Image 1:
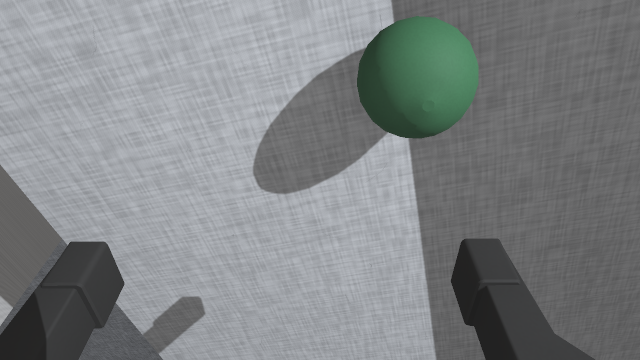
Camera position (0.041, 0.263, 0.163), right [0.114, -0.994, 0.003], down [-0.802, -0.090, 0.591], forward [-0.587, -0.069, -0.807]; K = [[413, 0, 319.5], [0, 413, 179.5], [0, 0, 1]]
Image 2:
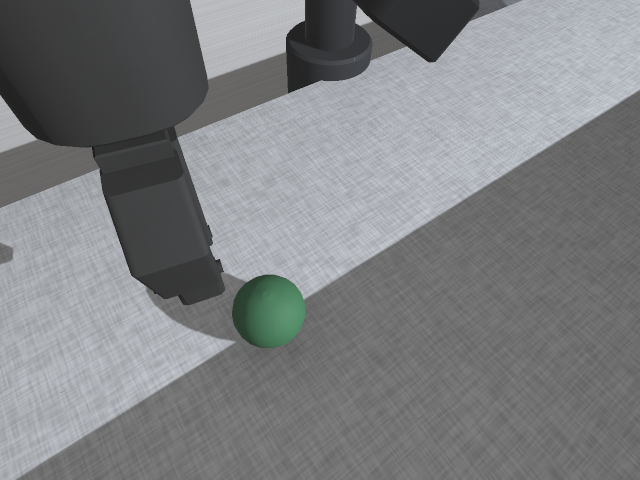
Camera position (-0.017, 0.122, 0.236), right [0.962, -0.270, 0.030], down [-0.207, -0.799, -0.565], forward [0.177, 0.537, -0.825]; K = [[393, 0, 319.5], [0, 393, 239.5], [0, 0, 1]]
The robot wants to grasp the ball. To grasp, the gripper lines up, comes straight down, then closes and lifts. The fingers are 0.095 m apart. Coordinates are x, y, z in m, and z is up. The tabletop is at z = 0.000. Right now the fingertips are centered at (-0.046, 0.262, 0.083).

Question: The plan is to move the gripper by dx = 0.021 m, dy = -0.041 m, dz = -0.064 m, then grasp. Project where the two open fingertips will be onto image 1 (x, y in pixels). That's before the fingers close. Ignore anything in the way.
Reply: (284, 109) and (532, 106)

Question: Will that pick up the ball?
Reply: Yes
